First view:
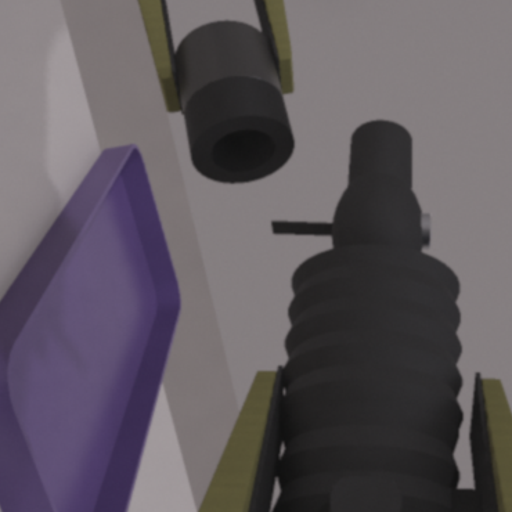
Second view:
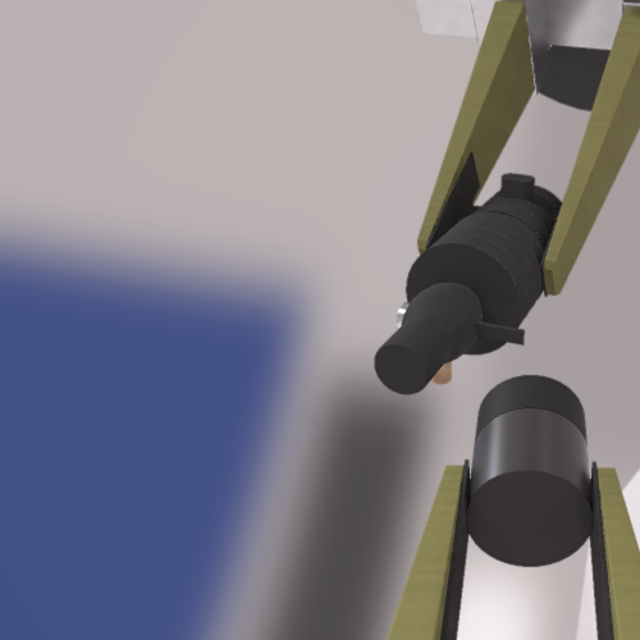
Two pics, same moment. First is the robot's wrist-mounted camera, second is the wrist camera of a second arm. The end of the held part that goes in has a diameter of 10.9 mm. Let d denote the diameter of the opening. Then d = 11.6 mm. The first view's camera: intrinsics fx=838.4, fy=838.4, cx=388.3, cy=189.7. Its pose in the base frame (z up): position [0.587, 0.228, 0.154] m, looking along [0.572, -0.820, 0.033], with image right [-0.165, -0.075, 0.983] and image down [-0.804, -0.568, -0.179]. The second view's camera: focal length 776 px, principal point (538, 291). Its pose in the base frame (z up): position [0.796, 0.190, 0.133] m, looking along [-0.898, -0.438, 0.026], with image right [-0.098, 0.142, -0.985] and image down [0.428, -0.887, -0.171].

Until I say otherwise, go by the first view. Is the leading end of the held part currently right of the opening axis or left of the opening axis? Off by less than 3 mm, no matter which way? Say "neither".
right
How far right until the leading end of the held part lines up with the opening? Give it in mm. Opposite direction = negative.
-24.3
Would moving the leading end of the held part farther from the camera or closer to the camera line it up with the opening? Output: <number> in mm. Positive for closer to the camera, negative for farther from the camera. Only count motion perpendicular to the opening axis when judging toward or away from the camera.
-2.0
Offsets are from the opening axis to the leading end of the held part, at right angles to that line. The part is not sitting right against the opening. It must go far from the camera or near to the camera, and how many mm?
Far from the camera, by 2.0 mm.
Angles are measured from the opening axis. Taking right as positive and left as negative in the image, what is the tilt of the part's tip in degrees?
17°
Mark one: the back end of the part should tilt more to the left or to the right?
right
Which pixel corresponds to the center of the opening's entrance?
(243, 151)
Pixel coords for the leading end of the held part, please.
(381, 138)
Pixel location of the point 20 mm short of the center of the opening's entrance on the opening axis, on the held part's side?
(262, 241)
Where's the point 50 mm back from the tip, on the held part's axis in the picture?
(370, 413)
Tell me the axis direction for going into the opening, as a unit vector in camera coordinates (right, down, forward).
[-0.26, -0.78, 0.57]
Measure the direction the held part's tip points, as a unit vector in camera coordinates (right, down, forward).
[0.03, -0.81, 0.58]
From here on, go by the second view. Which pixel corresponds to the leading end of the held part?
(400, 370)
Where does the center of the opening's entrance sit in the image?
(531, 420)
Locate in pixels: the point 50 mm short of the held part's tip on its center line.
(493, 265)
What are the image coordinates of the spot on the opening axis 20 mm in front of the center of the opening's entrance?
(532, 360)
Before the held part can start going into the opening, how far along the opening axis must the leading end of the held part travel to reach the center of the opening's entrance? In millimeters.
7.1 mm
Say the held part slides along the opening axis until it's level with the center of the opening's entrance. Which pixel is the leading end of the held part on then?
(393, 392)
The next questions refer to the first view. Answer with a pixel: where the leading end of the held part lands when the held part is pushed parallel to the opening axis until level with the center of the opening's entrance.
(371, 109)
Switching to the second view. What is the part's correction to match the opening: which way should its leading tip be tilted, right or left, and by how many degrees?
Right, 17 degrees
